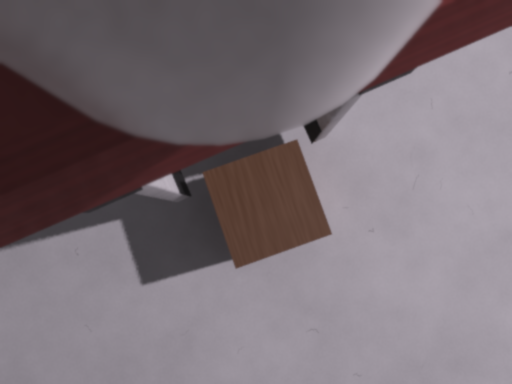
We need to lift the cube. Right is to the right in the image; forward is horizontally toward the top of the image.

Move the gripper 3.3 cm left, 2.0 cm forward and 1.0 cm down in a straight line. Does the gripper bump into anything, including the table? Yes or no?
No
